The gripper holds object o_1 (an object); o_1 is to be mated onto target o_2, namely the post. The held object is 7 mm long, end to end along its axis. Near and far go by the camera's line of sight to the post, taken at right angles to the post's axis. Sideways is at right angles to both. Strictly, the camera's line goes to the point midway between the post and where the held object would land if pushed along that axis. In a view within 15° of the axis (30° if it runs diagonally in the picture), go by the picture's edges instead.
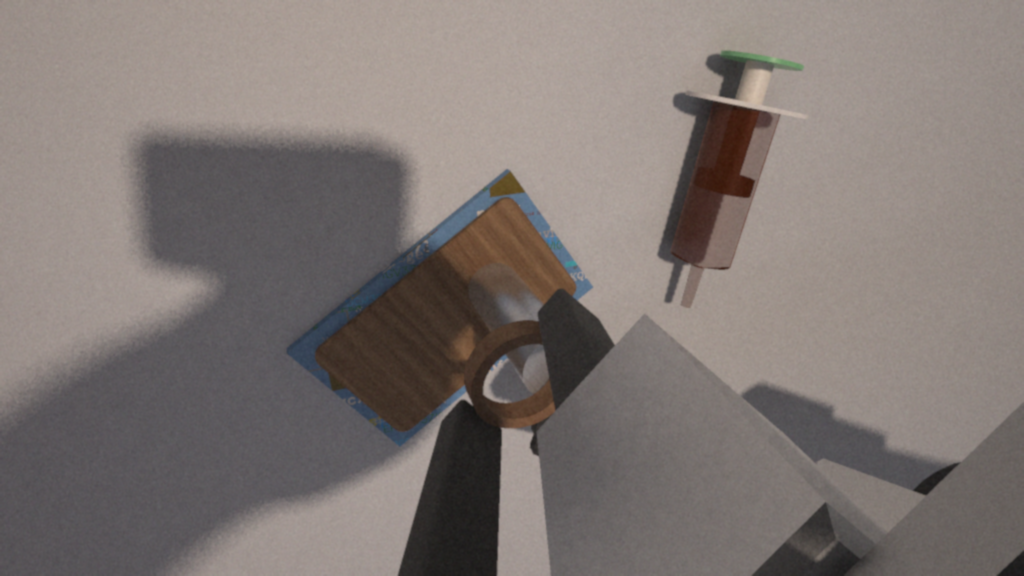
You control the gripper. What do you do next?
Swing the object's back end 3° closer to the camera, pivoting on its leading end. Move the object 8 mm right and 9 mm farther from the camera. Then push it straight on.

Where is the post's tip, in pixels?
[555, 368]

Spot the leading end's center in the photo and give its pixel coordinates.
[516, 367]

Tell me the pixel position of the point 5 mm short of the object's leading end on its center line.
[523, 378]

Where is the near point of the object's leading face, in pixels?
[490, 331]

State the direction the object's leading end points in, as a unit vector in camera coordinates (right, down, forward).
[-0.35, -0.43, 0.83]

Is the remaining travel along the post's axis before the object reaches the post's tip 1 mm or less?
Yes

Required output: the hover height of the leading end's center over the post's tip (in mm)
1 mm

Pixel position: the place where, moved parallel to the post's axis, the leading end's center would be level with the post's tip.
[515, 365]

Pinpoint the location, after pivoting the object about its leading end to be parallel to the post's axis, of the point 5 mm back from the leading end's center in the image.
[523, 377]

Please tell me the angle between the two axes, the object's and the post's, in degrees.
3°
